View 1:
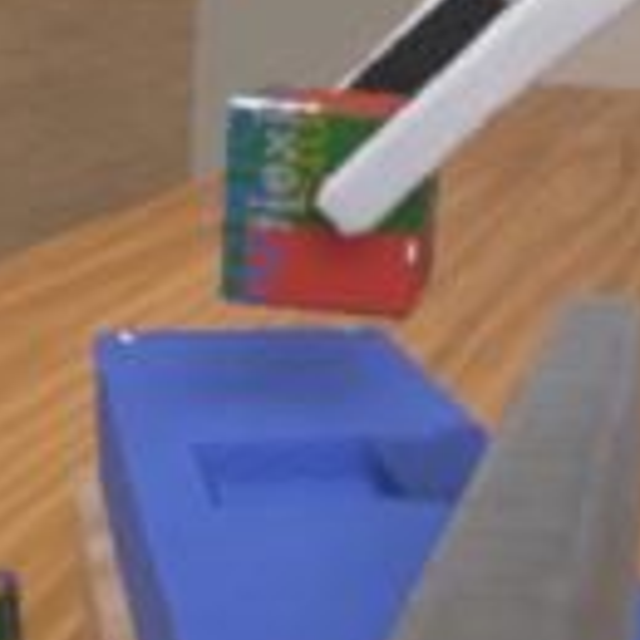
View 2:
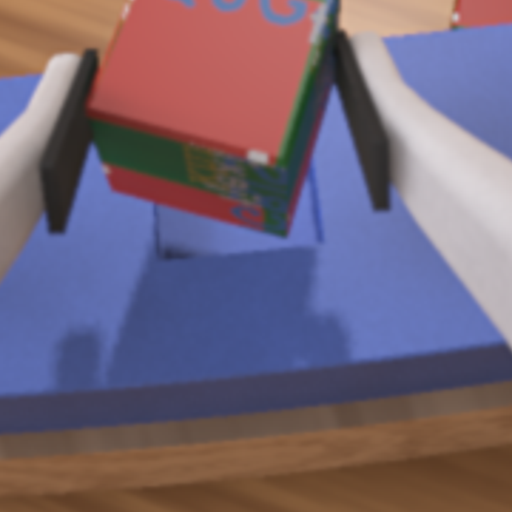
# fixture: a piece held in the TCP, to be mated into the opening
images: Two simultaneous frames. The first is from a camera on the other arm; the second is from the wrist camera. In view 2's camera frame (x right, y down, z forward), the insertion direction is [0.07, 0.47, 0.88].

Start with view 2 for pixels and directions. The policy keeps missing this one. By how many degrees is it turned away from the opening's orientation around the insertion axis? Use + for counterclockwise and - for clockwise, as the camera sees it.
-23°

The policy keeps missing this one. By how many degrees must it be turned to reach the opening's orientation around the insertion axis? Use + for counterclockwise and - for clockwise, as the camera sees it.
23°

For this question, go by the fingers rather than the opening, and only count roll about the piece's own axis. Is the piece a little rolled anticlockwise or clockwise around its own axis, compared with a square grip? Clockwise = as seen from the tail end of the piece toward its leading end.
clockwise

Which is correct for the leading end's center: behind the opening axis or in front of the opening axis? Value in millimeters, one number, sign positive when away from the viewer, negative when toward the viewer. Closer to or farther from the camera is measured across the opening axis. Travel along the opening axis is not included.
-4.0
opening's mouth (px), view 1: (293, 469)
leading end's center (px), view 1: (330, 292)
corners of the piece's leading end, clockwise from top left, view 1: (227, 302), (266, 267), (424, 282), (404, 319)
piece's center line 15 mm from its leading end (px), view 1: (338, 155)
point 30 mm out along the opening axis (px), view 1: (295, 202)
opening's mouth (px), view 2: (233, 175)
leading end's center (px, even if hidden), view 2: (225, 136)
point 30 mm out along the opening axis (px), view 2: (220, 61)
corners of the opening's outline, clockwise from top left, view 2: (146, 111), (304, 94), (325, 243), (157, 261)
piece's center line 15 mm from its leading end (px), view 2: (218, 75)
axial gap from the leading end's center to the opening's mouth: 20.2 mm
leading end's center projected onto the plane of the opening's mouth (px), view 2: (233, 204)
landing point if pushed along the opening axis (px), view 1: (328, 468)

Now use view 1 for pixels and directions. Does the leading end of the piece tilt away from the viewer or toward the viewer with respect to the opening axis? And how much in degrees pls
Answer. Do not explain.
0°

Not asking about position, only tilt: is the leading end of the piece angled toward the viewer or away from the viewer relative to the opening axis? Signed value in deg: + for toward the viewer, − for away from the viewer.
0
